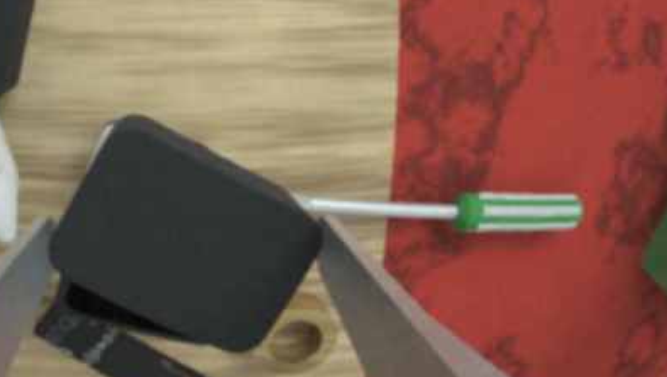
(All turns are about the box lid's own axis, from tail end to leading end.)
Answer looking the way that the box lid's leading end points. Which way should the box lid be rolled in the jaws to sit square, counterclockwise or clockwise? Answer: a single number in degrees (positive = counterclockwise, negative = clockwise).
29
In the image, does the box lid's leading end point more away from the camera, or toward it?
away
